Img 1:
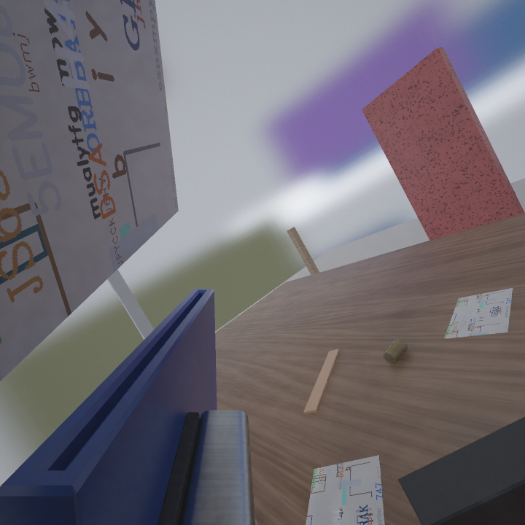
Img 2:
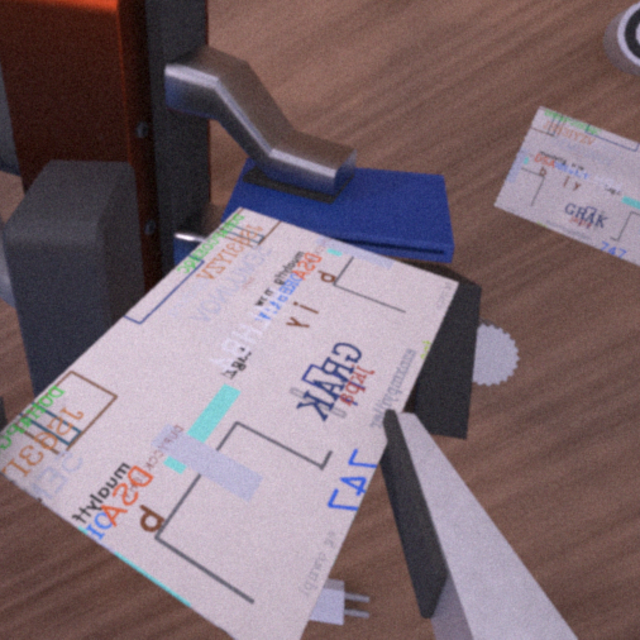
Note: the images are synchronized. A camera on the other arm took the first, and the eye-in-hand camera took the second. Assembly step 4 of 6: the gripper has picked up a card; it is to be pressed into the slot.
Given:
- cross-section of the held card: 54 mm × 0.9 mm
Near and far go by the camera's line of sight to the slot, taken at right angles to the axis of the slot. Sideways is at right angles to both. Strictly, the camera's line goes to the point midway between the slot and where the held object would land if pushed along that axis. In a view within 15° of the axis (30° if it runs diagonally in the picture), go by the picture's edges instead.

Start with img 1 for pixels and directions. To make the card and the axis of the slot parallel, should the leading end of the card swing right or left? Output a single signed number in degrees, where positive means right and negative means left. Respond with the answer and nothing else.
-6
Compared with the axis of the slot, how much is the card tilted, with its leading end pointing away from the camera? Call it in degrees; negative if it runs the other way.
17
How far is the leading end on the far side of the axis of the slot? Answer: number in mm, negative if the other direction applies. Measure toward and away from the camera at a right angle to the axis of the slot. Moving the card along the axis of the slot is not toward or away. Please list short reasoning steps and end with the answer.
Img 1: leading end at [126, 259], slot at [168, 329]
Img 2: leading end at [340, 243], slot at [332, 240]
Let g be the gap along the axis, d the offset away from img 1's camera, and s the offset to the right in img 1
s ≈ -5.8 mm
In img 1 it looks 11.9 mm out along the axis: 0.94 g + 0.34 d + 0.02 s = 11.9
In img 2 it looks 2.0 mm across the axis (right is positive): 0.92 d + 0.39 s = 2.0
Solving: g = 11.1 mm, d = 4.6 mm
Answer: 4.6
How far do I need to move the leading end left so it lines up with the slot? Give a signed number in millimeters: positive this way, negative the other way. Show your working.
Leading end at [126, 259], slot at [168, 329]
Gap along the axis ≈ 11.1 mm
Pushed straight in, it lands at [130, 324]
Its miss has a component of 37.8 px left
Scale that way ≈ 6.53 px/mm
Offset = 37.8 / 6.53 = 5.8 mm
Answer: -5.8
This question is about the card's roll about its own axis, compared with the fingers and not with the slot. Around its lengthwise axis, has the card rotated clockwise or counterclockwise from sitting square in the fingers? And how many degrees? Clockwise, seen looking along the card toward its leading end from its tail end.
1 degree counterclockwise
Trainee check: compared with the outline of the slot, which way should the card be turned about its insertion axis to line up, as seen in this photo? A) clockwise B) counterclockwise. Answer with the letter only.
B
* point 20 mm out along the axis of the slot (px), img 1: [163, 202]
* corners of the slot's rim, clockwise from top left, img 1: [198, 291], [203, 291], [72, 453], [55, 453]
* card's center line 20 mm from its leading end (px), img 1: [99, 124]
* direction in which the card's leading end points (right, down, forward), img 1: [-0.01, 0.90, 0.44]
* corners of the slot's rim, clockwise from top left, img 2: [232, 226], [440, 251], [439, 255], [232, 230]
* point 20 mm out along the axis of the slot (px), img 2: [325, 288]
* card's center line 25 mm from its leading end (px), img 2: [295, 302]
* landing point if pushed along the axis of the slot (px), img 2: [343, 218]
